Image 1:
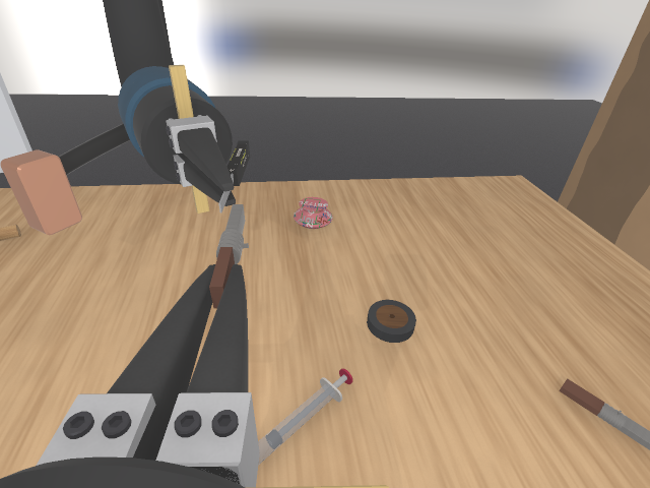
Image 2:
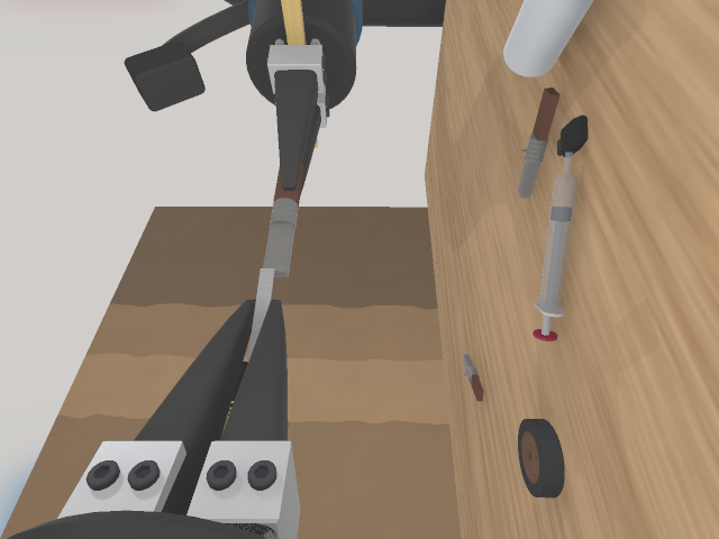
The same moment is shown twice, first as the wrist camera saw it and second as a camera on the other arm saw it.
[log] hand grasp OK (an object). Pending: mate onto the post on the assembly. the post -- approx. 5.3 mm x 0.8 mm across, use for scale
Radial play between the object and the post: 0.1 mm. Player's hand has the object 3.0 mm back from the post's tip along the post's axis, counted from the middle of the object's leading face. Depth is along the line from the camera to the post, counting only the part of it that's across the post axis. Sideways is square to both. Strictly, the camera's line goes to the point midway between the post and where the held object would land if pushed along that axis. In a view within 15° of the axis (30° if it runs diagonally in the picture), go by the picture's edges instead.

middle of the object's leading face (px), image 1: (238, 212)
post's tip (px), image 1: (220, 208)
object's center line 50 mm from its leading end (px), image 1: (222, 278)
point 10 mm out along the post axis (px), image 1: (216, 218)
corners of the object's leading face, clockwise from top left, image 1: (232, 204), (243, 204), (245, 221), (234, 221)
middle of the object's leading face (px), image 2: (275, 274)
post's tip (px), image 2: (267, 268)
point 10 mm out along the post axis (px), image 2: (270, 246)
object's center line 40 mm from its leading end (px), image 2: (286, 199)
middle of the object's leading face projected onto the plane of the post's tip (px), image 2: (274, 280)
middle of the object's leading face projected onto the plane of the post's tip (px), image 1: (239, 209)

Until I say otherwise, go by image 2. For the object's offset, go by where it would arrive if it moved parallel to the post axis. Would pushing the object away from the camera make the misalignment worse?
Yes

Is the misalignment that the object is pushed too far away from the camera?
Yes

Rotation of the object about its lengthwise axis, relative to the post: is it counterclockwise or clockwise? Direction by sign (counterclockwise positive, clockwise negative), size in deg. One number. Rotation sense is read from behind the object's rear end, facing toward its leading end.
0.0

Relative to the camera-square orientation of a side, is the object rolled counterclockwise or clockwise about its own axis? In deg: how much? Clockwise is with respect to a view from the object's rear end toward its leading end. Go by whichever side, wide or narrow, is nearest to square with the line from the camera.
clockwise, 14.1°

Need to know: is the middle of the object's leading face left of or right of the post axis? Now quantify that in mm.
right, 3.2 mm

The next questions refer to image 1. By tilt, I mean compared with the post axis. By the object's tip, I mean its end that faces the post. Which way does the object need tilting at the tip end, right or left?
Right
